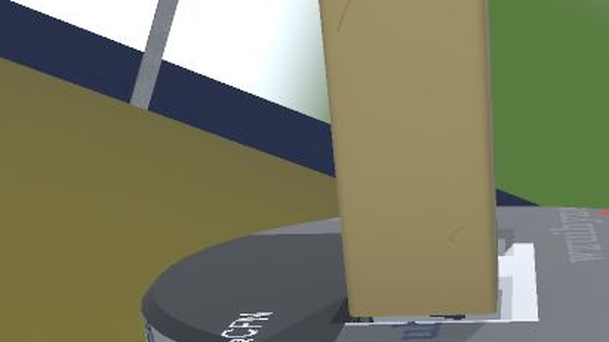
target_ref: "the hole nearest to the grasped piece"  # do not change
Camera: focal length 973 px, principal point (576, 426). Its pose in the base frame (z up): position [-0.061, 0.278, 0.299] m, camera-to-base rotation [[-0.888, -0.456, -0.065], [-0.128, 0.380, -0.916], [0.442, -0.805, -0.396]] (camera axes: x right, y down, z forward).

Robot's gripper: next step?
It's lined up and straight, so slide it straight in.
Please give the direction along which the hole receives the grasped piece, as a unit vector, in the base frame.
[-0.45, 0.00, -0.89]
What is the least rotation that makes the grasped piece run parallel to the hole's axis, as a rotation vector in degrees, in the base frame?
[0, 0, 0]
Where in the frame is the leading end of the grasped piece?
(428, 296)
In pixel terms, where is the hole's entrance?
(428, 297)
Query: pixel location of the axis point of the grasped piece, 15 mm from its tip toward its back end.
(419, 154)
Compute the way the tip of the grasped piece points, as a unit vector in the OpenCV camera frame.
[0.01, 0.92, 0.38]
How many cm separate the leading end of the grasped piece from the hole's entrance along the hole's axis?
0.02 cm
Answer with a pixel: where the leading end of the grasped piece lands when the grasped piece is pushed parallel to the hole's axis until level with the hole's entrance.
(428, 297)
